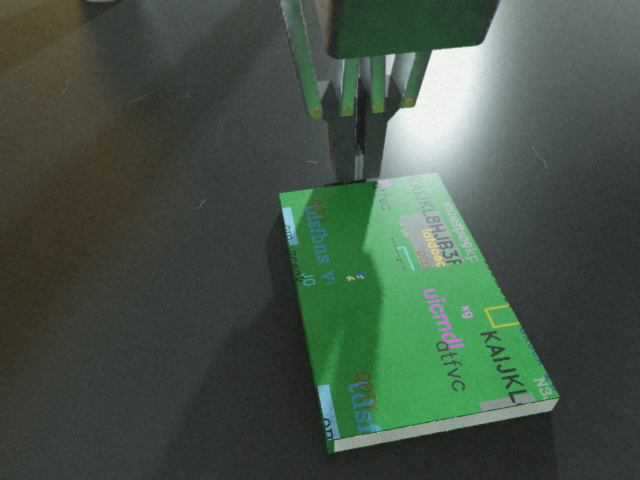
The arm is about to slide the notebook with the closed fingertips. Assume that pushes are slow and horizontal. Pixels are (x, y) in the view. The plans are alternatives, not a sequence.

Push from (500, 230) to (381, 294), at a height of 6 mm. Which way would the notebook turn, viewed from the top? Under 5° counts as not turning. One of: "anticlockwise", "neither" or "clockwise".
neither

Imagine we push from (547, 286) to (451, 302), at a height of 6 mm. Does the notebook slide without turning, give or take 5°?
No.

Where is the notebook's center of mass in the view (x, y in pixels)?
(393, 285)

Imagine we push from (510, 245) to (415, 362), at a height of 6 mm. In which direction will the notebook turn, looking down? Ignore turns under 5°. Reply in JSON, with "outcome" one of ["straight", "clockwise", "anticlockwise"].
{"outcome": "clockwise"}

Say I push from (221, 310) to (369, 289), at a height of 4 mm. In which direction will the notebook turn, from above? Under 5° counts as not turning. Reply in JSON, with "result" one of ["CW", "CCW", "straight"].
{"result": "straight"}

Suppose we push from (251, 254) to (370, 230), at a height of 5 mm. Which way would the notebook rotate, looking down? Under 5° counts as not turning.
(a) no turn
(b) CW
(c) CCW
b
